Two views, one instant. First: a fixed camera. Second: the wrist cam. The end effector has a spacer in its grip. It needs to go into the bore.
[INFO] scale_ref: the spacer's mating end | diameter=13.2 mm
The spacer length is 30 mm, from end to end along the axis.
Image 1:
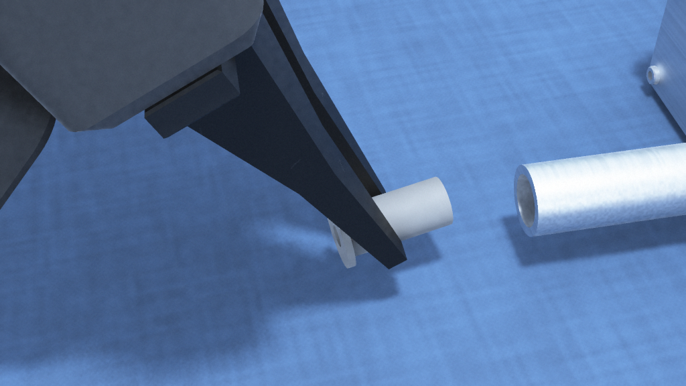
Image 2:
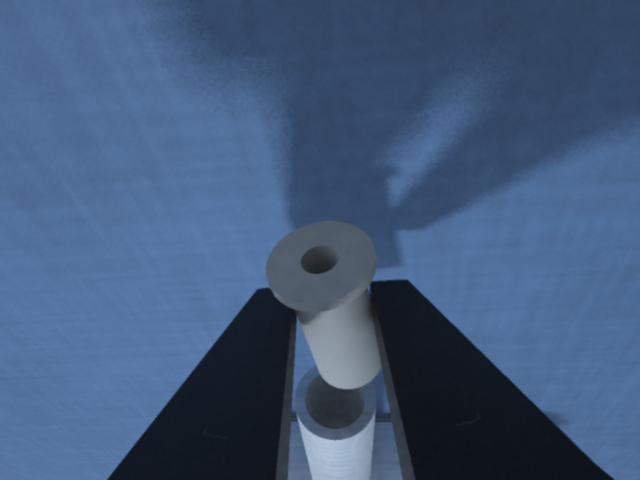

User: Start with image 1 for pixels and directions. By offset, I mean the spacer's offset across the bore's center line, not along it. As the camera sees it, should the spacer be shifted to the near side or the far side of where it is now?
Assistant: the near side
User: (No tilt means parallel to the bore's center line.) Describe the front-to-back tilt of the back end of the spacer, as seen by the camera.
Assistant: Leaning toward the camera
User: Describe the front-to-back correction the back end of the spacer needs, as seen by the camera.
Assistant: Leaning away from the camera
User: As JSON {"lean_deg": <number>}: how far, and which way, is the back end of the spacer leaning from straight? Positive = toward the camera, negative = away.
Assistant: {"lean_deg": 2.1}
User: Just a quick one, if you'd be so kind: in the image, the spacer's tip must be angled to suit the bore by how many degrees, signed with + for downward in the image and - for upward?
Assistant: +10.2°
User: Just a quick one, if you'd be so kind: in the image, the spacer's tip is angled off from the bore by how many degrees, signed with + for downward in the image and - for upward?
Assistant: -10.2°
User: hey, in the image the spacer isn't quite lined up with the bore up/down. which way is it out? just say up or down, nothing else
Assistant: up
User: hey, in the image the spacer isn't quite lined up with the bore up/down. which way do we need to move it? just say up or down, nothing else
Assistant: down
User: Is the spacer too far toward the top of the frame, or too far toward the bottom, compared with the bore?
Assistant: Too far toward the top
